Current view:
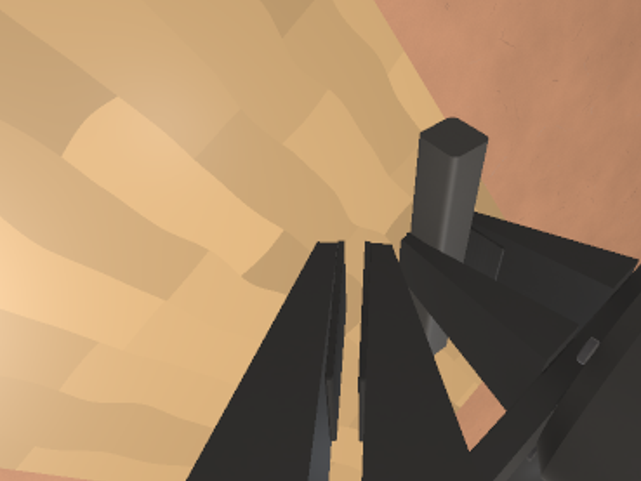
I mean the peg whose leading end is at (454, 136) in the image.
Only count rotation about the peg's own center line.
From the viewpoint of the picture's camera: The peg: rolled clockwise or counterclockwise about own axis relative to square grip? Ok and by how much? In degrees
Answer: 5 deg clockwise
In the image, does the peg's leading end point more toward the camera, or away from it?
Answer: Toward
